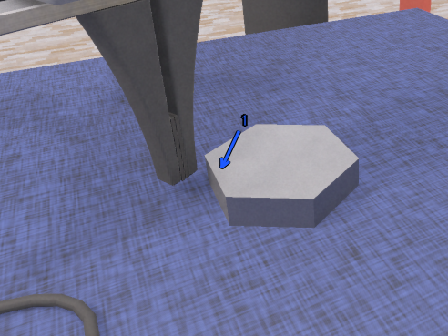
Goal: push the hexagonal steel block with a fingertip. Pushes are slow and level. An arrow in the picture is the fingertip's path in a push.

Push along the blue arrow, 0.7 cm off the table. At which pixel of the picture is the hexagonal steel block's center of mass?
(282, 170)

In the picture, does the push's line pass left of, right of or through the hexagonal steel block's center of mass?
Left of it

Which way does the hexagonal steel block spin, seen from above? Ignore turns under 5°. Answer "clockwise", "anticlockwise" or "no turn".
anticlockwise
